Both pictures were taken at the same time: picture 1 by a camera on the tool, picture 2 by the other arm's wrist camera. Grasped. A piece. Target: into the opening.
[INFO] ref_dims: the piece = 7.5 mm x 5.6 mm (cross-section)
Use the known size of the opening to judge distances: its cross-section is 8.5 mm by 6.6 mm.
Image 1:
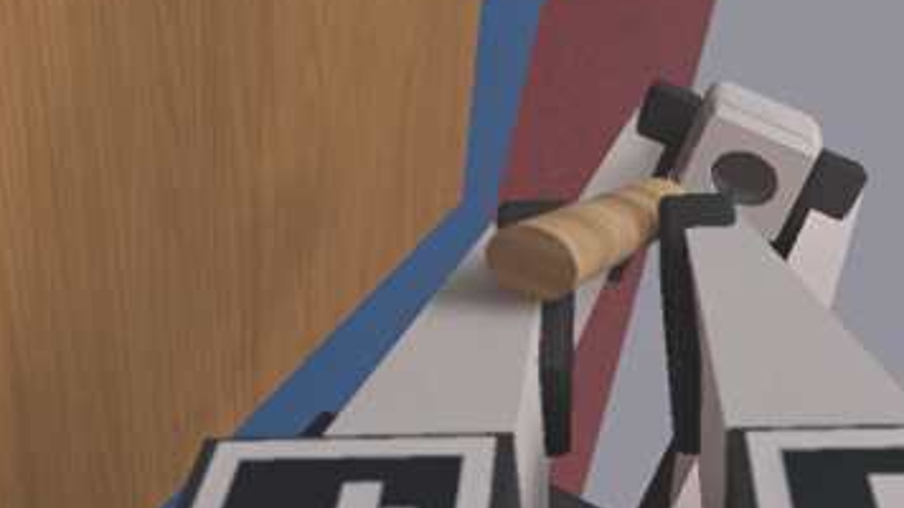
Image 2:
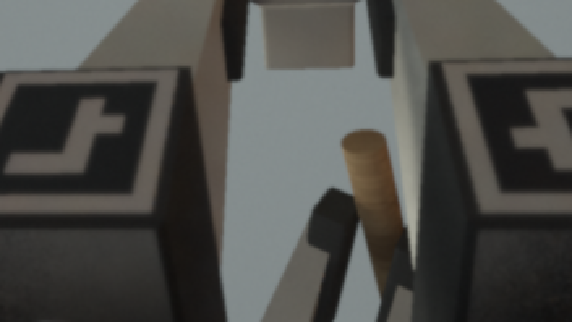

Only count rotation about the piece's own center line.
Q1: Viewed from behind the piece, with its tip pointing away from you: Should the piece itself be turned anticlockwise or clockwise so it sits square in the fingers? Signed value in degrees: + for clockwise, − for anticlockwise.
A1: -20
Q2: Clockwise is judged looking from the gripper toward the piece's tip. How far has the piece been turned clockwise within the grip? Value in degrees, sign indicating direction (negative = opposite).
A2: 20
